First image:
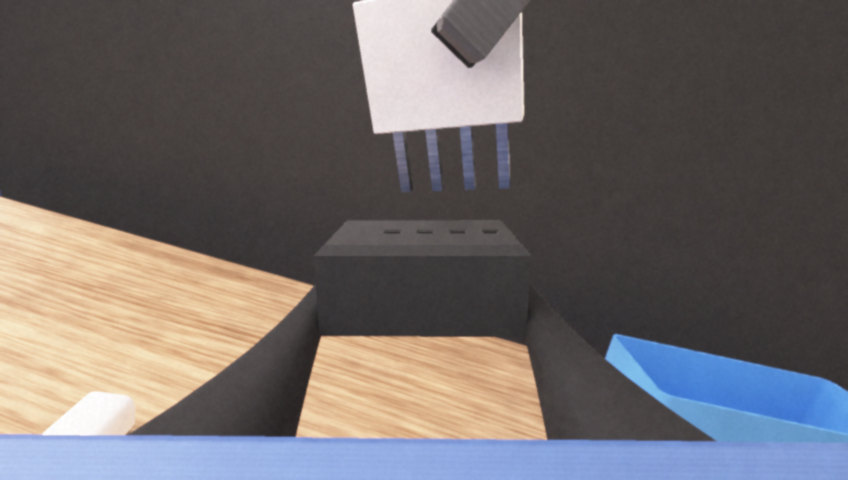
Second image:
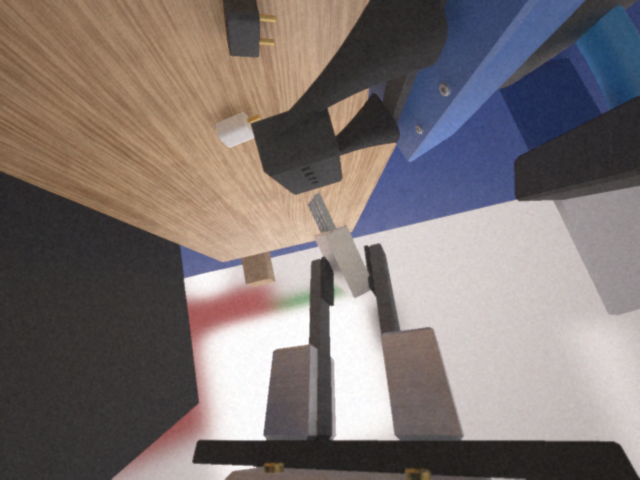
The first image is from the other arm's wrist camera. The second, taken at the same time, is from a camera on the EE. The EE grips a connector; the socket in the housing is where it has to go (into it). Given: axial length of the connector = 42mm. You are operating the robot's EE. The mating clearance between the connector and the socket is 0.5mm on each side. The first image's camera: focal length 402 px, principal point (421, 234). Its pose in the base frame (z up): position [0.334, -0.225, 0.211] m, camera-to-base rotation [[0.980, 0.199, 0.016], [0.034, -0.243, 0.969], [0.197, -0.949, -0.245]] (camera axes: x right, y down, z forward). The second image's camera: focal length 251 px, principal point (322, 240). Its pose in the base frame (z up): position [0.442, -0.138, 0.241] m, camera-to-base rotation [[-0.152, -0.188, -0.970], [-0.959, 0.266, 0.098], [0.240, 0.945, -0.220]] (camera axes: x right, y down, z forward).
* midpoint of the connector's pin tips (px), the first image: (454, 188)
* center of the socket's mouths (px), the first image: (441, 231)
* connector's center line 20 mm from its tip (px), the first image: (446, 102)
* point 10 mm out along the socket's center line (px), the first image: (442, 190)
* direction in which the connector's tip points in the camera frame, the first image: [0.12, 0.91, 0.39]
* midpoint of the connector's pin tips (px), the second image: (312, 199)
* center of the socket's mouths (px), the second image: (310, 176)
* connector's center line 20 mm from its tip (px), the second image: (332, 241)
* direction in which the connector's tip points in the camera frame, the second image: [-0.42, -0.90, -0.08]
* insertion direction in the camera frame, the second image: [-0.27, -0.96, 0.02]
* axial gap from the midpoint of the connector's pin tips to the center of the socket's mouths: 10 mm
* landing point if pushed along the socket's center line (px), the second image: (306, 176)
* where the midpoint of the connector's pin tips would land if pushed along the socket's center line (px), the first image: (453, 229)
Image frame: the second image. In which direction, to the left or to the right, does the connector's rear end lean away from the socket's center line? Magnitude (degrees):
9° right
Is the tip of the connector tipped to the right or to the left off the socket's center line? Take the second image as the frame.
left
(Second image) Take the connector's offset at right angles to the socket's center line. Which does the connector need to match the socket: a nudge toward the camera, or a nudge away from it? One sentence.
It needs a nudge away from the camera.
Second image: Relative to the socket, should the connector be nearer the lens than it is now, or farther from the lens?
Farther
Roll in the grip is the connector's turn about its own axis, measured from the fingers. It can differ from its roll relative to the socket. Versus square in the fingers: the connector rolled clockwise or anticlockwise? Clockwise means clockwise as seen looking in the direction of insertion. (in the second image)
clockwise
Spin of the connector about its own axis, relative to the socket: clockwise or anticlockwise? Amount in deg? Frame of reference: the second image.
15° clockwise
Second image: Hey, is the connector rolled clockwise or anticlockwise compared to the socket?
clockwise
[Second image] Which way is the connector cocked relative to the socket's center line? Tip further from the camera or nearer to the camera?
nearer
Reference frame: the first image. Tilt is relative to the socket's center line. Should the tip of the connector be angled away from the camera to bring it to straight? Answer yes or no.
no
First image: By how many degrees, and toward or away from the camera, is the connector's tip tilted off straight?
9 degrees, away from the camera.
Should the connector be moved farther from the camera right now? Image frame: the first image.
No
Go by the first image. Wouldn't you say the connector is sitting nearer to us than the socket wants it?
No
